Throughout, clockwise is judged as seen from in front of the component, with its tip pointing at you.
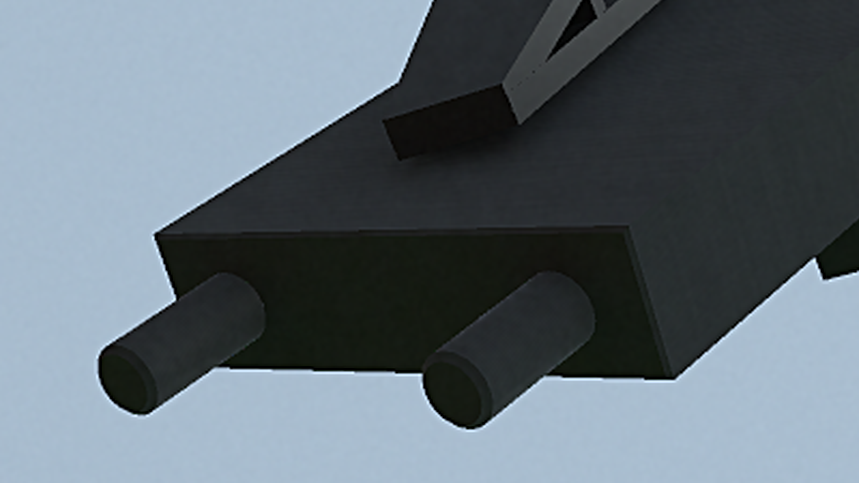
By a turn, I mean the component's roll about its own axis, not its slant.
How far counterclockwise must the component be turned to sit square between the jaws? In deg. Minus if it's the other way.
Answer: 7
